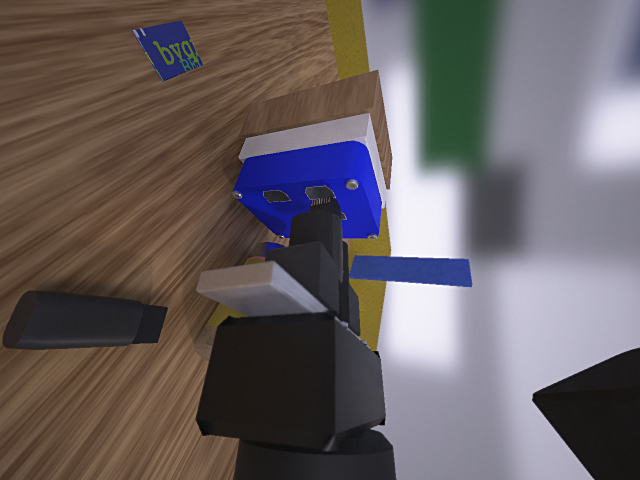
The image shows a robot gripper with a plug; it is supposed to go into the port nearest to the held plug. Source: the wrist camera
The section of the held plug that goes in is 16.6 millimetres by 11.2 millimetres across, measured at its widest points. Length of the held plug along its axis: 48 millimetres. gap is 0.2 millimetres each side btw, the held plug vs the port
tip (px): (324, 204)
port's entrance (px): (319, 192)
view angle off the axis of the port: 55.7 deg
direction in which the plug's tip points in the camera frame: [0.04, -0.85, 0.53]
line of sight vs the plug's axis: 50.2 deg
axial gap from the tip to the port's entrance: 9.8 mm
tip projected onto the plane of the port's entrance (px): (326, 190)
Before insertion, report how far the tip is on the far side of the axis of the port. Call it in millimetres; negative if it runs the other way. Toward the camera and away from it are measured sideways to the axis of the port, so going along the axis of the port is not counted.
-4.0
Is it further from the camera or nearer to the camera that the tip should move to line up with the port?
further
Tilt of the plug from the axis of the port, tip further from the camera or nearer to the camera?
further
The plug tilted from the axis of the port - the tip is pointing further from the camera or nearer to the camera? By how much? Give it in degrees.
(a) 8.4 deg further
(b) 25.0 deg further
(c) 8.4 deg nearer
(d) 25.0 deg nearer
a
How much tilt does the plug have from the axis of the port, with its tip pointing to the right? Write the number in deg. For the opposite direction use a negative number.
-7.8
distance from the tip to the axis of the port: 5.8 mm
